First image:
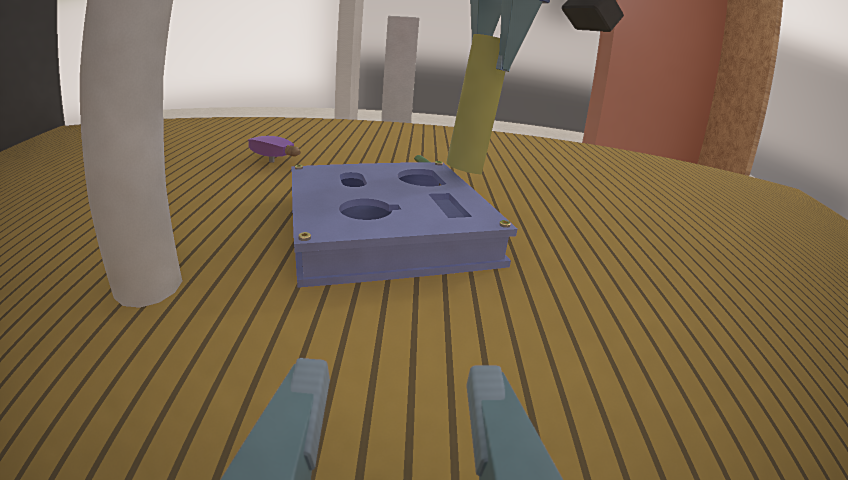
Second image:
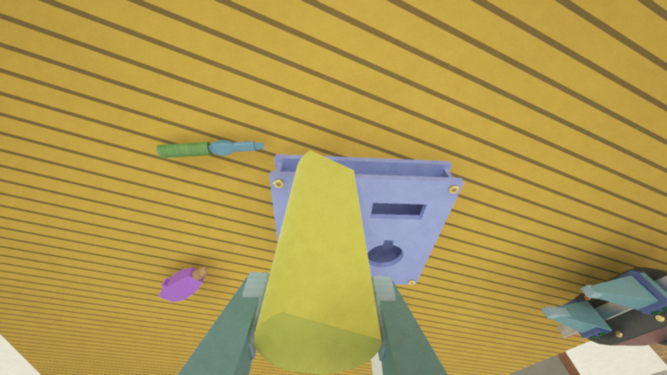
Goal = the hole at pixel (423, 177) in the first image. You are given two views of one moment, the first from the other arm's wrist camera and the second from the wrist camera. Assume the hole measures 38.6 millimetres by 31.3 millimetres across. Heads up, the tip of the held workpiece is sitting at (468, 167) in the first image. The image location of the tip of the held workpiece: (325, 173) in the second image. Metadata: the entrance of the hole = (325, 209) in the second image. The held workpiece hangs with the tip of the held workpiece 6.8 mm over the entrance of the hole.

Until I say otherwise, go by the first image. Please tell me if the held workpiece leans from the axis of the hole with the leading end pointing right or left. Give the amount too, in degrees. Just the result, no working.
Left, 5.9°
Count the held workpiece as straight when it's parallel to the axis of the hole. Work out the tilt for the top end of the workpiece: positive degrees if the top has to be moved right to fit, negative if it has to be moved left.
-5.9°
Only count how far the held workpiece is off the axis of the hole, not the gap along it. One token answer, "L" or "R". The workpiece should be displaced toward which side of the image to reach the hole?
L
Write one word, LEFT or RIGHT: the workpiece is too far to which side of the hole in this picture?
RIGHT
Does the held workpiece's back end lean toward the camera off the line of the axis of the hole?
No
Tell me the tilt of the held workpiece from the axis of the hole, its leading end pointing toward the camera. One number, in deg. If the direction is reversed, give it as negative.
3.6
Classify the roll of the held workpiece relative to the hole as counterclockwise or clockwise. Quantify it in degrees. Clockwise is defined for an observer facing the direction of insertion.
Clockwise, 23.9°
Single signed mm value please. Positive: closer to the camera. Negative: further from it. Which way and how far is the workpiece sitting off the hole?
-14.2
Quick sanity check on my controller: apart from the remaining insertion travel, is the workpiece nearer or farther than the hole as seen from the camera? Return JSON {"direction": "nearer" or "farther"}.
{"direction": "farther"}
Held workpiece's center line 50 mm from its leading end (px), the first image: (483, 102)
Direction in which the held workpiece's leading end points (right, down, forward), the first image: [-0.19, 0.90, 0.40]
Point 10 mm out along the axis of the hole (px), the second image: (325, 219)
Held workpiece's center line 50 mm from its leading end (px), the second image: (322, 229)
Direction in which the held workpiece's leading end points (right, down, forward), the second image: [-0.01, -0.54, 0.84]
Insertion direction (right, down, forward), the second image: [-0.02, -0.63, 0.77]
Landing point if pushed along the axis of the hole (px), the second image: (325, 167)
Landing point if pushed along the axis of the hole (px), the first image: (467, 175)
